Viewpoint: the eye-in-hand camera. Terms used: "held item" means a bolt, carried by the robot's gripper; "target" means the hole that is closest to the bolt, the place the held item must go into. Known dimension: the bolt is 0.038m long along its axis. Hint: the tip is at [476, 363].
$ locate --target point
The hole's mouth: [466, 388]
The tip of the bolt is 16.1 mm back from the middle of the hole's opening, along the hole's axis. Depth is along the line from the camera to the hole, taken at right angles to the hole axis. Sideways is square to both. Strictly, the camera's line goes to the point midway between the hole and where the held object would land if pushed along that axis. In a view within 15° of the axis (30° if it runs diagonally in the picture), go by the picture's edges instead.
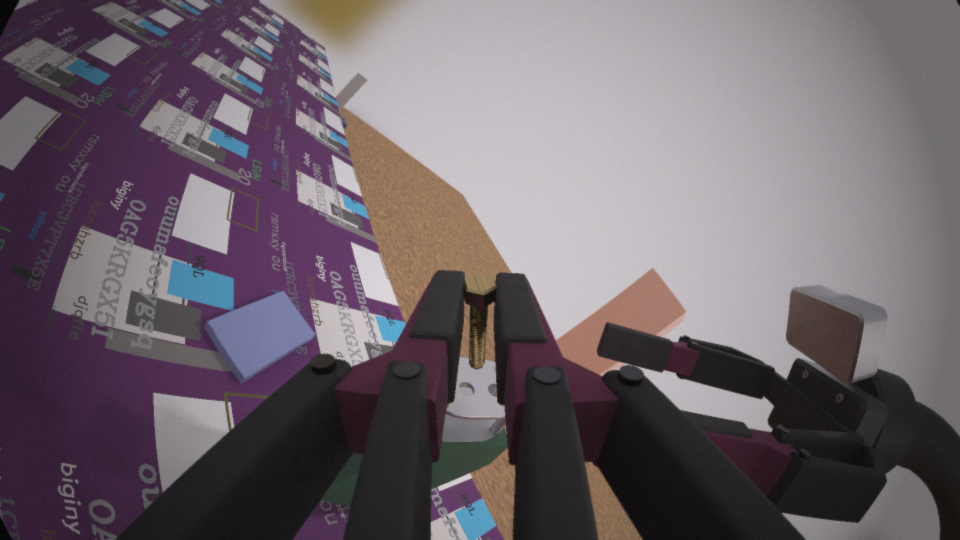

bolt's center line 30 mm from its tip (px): [479, 303]
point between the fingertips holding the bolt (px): [479, 298]
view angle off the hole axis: 41°
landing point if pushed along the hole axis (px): [461, 387]
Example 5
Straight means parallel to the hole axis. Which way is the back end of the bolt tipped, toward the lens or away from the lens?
Toward the lens
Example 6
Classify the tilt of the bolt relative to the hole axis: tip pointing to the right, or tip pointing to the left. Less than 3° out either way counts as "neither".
right
